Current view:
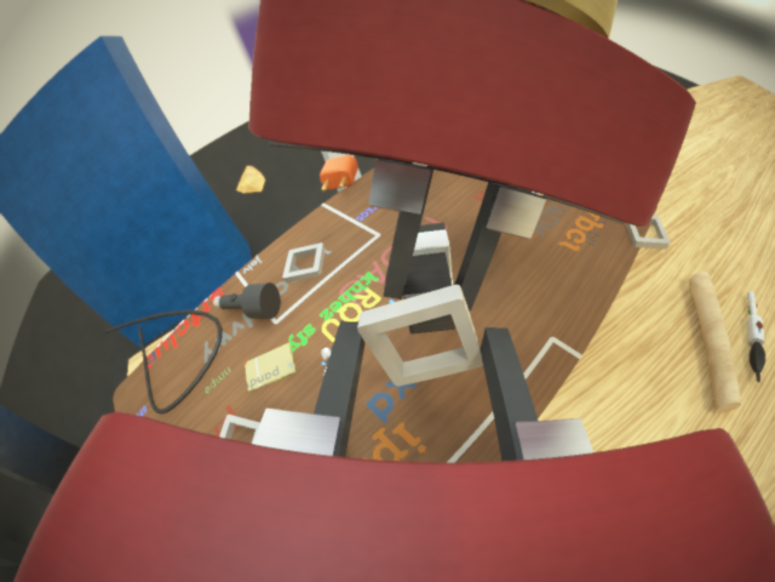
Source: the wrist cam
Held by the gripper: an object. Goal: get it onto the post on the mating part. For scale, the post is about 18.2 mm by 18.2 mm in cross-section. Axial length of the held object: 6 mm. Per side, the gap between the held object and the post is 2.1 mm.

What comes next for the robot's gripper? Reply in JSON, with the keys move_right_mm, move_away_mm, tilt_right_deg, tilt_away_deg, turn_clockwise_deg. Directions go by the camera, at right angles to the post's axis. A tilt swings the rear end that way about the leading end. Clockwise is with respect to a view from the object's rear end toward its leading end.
{"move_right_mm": 2.7, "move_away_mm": 6.1, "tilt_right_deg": -1, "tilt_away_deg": -8, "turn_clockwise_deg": 12}
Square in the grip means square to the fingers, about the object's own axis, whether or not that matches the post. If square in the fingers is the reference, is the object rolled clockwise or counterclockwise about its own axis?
Counterclockwise
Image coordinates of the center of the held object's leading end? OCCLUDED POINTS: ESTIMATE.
(424, 333)
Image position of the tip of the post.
(431, 316)
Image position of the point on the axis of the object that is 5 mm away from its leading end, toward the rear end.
(424, 345)
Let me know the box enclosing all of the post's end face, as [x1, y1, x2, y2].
[409, 297, 451, 332]
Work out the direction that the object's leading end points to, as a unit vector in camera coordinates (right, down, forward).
[0.03, -0.63, 0.77]
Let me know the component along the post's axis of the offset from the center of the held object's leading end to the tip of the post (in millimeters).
17.9 mm
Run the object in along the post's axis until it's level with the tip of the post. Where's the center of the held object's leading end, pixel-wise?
(422, 302)
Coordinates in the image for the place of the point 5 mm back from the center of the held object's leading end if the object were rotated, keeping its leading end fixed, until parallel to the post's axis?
(424, 343)
